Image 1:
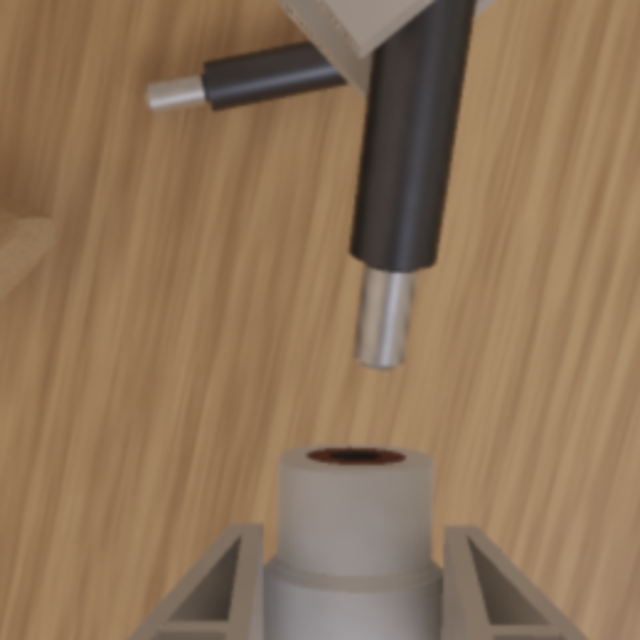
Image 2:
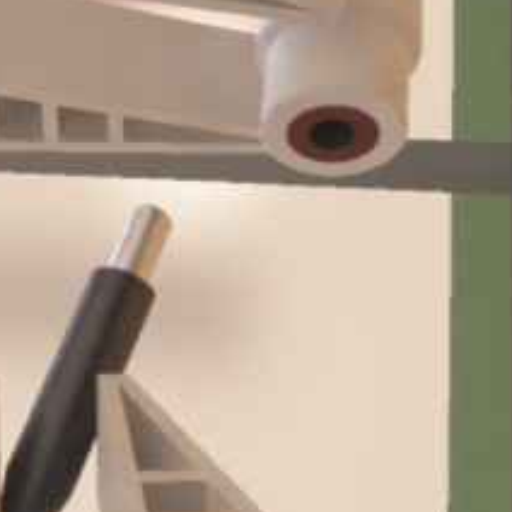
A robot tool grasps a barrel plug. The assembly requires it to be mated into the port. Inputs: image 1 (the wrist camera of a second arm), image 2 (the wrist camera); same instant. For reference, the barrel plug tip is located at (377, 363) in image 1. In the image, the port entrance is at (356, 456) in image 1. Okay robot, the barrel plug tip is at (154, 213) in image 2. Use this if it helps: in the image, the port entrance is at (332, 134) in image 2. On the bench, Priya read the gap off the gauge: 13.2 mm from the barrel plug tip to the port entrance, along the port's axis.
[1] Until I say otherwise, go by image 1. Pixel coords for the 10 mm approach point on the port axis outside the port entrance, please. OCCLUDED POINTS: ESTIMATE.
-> (358, 370)

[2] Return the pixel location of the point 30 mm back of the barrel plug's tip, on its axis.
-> (420, 49)

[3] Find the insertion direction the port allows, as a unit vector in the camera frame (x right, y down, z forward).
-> [-0.01, 0.97, 0.23]

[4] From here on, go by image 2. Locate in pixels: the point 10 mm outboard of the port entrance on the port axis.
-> (329, 198)

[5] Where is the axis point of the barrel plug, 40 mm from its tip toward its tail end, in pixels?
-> (35, 490)

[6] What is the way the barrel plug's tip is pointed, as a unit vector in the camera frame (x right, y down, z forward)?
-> [0.40, -0.86, 0.31]

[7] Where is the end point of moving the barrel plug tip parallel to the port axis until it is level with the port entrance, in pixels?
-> (165, 131)

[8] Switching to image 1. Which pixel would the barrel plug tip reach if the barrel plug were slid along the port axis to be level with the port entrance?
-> (374, 493)

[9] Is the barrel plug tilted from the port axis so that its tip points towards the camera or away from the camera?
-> away

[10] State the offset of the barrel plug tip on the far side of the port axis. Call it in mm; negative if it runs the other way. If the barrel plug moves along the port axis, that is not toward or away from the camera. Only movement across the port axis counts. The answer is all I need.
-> -21.2

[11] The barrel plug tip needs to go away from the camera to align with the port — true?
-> yes

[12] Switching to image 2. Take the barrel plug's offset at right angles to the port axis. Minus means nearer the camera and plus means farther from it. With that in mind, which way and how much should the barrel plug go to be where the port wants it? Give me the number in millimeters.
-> -1.2 mm

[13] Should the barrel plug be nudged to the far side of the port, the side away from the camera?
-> No

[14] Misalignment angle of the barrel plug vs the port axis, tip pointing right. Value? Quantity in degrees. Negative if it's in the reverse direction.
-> 15

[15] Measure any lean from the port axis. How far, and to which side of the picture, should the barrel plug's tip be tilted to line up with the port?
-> 15° to the left
